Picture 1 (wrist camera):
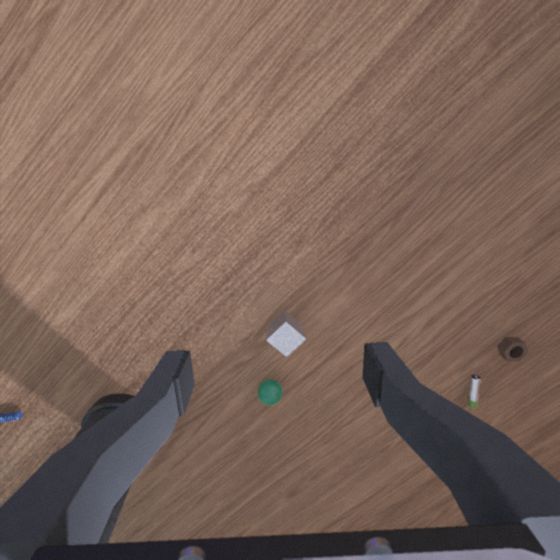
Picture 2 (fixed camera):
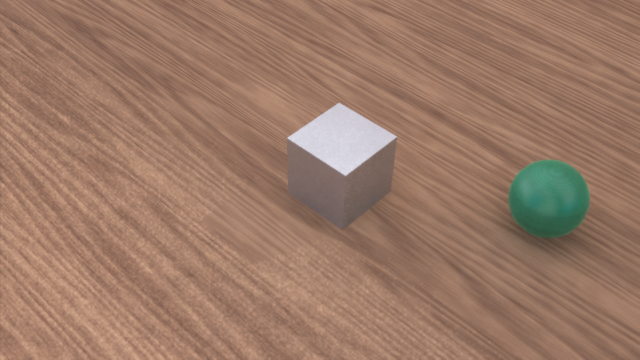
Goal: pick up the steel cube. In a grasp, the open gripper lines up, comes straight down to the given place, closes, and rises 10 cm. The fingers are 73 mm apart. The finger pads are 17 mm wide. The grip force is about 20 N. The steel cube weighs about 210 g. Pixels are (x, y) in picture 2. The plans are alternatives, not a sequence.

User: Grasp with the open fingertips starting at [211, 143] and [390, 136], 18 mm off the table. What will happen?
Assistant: It slips out as the fingers close.

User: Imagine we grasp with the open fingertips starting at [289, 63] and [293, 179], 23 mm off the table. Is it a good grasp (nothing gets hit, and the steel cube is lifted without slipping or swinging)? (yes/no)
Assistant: no

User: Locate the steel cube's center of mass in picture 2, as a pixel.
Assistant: [340, 165]

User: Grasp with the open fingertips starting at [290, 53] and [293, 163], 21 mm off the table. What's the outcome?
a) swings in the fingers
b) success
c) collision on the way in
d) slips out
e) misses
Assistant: c

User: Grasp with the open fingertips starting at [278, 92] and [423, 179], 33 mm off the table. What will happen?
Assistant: The fingers miss it, and close on air.

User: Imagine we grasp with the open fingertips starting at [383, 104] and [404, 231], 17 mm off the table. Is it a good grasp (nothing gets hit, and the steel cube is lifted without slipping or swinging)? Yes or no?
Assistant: No

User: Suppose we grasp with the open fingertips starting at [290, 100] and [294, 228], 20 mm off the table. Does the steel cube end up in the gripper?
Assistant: No.

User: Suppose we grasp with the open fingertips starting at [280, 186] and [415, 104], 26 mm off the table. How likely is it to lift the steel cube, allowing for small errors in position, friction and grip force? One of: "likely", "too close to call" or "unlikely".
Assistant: likely
